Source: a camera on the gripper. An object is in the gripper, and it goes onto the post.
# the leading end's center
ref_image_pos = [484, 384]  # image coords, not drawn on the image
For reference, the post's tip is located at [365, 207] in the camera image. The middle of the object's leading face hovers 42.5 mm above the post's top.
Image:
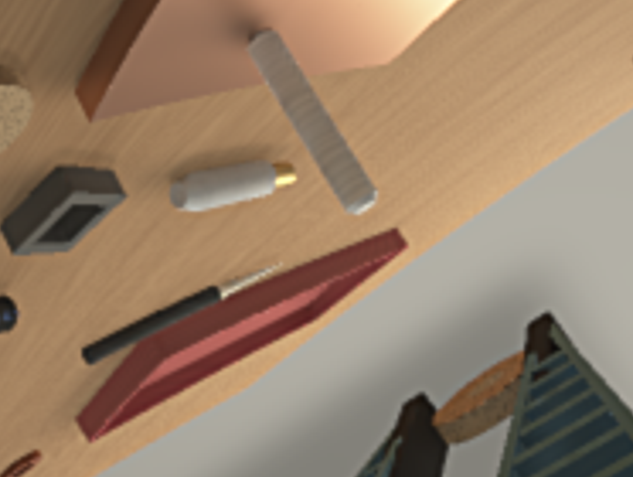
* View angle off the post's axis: 79 degrees
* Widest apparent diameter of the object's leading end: 129 px
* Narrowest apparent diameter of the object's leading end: 25 px
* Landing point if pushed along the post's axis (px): [367, 202]

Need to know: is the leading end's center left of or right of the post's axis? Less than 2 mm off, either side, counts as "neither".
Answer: neither

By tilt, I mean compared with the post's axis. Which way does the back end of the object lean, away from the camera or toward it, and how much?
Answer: Away from the camera, 7 degrees.

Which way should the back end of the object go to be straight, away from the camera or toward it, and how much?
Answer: Toward the camera, 7 degrees.
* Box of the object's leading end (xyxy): [432, 346, 538, 423]

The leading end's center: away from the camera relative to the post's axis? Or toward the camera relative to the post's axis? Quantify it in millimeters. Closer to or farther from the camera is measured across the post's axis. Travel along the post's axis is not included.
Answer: Hard to tell from this view: somewhere between 6 mm toward and 10 mm away. A closer look or another angle would help.
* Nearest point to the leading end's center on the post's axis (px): [480, 385]
